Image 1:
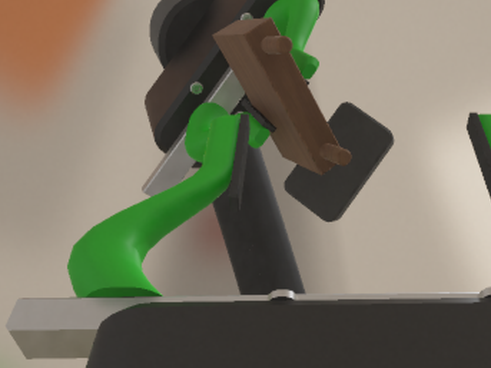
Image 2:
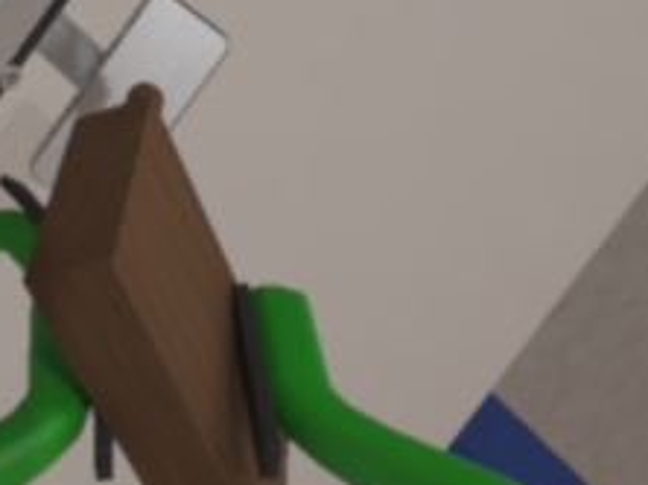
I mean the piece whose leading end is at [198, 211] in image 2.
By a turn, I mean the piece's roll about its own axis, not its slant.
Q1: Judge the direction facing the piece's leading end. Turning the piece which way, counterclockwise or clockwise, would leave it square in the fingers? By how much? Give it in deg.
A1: Counterclockwise, 25 degrees
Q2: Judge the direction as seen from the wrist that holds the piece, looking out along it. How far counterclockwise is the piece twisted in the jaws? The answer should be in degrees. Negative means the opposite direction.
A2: 25
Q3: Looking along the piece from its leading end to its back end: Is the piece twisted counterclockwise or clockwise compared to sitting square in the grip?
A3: Clockwise
